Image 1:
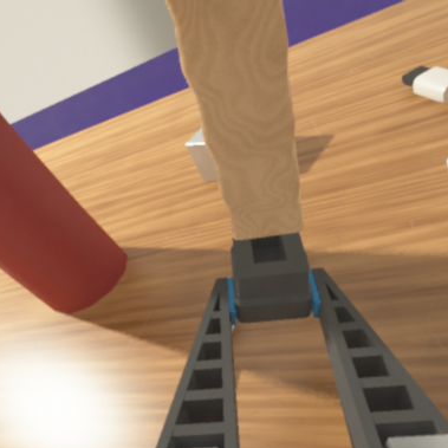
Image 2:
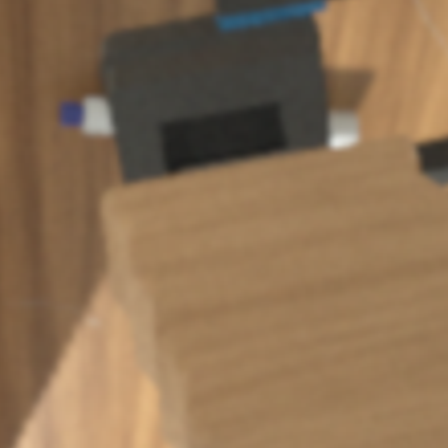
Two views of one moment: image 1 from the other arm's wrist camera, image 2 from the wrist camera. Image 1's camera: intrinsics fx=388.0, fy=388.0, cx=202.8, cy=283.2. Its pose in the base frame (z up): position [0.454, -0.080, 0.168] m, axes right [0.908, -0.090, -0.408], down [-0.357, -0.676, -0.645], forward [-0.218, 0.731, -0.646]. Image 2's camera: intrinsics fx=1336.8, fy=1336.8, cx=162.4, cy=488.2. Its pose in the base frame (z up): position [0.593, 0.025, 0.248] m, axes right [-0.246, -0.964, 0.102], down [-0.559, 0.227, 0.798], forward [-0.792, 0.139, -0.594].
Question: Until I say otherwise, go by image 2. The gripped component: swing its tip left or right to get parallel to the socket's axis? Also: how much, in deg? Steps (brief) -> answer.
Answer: Tip at [242, 188]
50 mm back along its center line: [351, 391]
If it were straight, that would be at [274, 366]
The difference has a component of 73.5 px right
At about 8.18 px/mm, that's 73.5 / 8.18 = 9.0 mm
Its rear end leans asin(9.0 / 50) = 10° that way, so its tip points left
Final answer: right, 10°
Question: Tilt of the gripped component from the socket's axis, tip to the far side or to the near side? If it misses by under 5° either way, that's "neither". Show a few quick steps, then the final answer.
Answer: Tip at [242, 188]
50 mm back along its center line: [351, 391]
If it were straight, that would be at [274, 366]
The difference has a component of 42.7 px to the far side
At about 6.75 px/mm, that's 42.7 / 6.75 = 6.3 mm
Its rear end leans asin(6.3 / 50) = 7° that way, so its tip points to the near side
Final answer: near side
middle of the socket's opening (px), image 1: [267, 244]
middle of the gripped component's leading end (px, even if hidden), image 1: [268, 203]
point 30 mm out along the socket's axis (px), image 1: [264, 170]
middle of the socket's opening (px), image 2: [224, 145]
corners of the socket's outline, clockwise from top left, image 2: [156, 123], [281, 101], [289, 167], [169, 188]
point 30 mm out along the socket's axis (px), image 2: [237, 230]
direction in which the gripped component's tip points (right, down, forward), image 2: [-0.23, -0.67, 0.71]
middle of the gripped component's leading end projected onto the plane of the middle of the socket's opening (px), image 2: [233, 139]
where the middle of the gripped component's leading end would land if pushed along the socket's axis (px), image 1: [270, 246]
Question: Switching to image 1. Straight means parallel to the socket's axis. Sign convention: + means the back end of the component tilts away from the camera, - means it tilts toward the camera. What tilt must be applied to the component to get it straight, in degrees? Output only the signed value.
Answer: +11
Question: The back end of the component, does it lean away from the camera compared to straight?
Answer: No
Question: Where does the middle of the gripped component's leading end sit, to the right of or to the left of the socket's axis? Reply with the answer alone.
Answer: right
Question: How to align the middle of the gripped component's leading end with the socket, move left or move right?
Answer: left
